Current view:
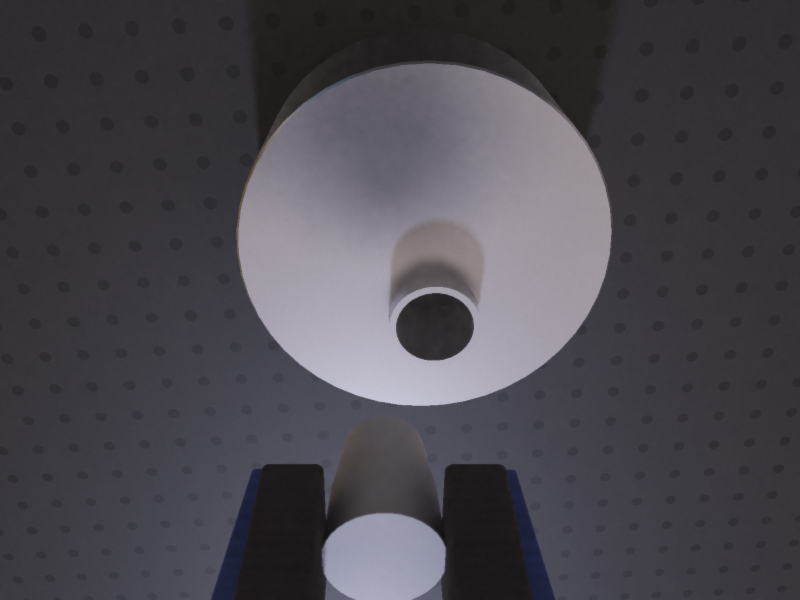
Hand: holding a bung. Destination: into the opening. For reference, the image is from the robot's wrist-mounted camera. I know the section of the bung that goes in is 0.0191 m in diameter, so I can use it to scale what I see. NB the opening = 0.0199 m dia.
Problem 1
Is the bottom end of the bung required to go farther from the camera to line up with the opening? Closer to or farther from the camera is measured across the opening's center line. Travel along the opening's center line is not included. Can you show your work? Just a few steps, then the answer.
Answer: Leading end at [383, 447], opening at [434, 327]
Gap along the axis ≈ 51.7 mm
Pushed straight in, it lands at [384, 316]
Its miss has a component of 14.0 px closer to the camera
Scale that way ≈ 3.44 px/mm
Offset = 14.0 / 3.44 = 4.1 mm
Answer: Yes
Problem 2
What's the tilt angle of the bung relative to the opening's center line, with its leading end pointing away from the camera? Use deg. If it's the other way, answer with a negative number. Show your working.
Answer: Leading end at [383, 447]
20 mm back along its center line: [384, 522]
If it were straight, that would be at [383, 522]
The difference has a component of 0.5 px farther from the camera
At about 4.41 px/mm, that's 0.5 / 4.41 = 0.1 mm
Its tail end leans asin(0.1 / 20) = 0° that way
Answer: 0
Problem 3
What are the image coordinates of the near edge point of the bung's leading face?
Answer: [381, 415]
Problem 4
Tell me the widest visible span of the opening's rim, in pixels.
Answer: 78 px
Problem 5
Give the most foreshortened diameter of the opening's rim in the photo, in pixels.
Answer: 67 px
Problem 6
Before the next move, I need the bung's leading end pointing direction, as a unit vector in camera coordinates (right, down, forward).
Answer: [-0.02, -0.47, 0.88]
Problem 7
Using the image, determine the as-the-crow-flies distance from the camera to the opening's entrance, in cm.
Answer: 19.7 cm
